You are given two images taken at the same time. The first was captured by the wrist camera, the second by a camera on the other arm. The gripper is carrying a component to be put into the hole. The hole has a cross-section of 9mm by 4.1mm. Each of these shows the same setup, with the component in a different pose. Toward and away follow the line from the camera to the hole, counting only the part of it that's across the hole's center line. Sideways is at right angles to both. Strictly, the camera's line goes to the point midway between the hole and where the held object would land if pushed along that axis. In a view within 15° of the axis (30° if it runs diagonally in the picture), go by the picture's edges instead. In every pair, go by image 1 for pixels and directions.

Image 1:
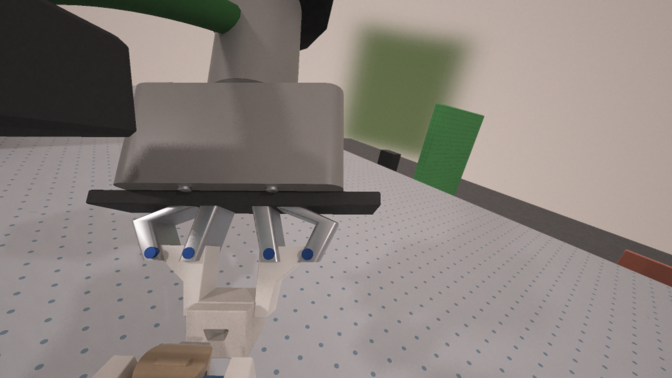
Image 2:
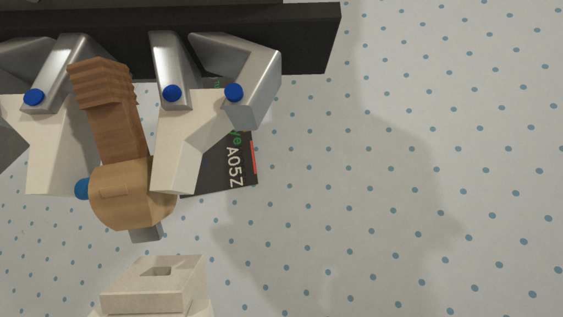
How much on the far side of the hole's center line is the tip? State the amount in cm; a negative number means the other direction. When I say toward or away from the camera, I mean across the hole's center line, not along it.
-0.14
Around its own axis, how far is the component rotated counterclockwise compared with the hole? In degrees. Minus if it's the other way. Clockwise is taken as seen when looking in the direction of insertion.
-7

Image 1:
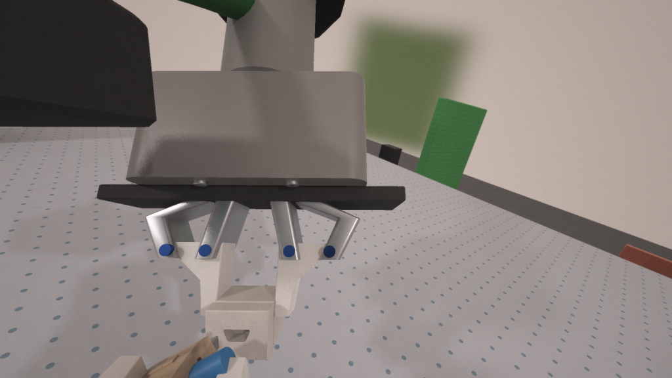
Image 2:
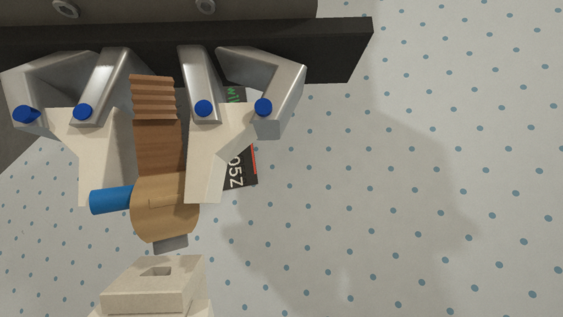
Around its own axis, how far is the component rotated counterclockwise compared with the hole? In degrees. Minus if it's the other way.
+29
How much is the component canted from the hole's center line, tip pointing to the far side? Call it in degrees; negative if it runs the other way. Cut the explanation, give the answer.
0

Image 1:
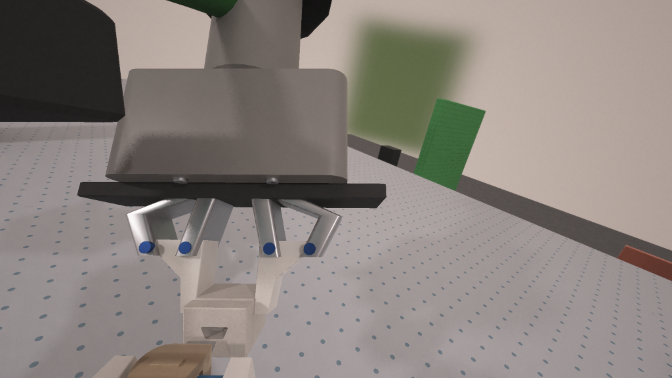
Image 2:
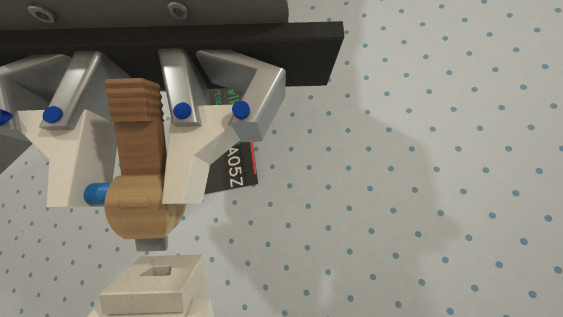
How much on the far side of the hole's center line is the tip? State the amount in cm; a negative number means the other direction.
0.00
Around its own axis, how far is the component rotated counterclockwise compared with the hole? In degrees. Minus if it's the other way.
0
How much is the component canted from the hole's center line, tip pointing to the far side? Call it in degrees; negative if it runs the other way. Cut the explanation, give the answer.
0

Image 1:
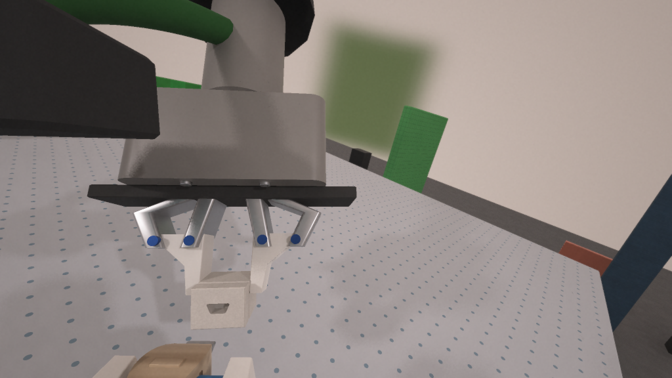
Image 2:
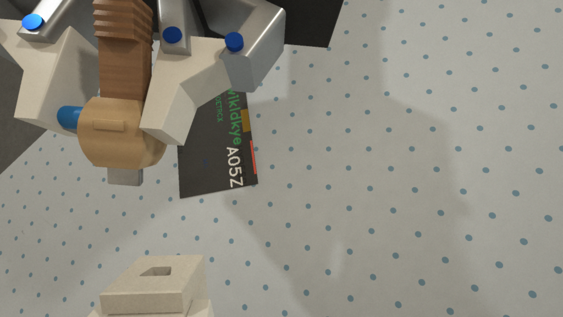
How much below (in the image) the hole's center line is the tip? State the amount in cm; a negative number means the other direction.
-0.05
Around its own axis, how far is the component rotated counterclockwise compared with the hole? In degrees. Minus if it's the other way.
0
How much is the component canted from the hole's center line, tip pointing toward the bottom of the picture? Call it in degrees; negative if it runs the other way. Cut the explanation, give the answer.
0

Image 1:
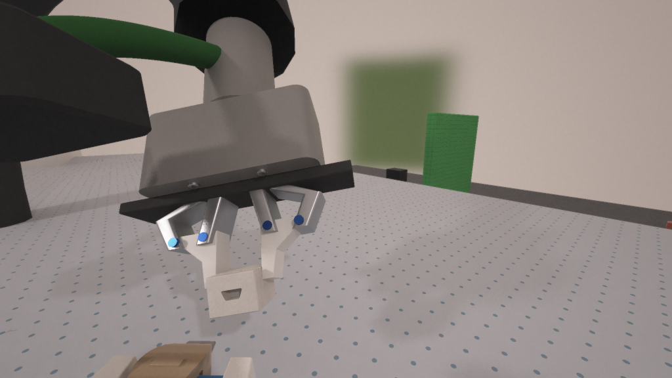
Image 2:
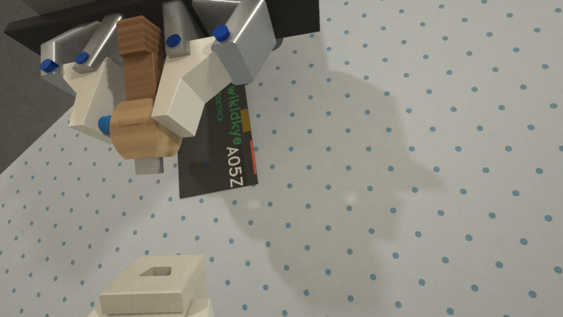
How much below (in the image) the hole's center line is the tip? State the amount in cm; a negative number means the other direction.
+0.77
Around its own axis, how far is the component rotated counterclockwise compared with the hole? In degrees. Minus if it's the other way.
-11
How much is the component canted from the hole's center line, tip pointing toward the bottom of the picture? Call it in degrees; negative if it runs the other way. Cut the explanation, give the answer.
-7
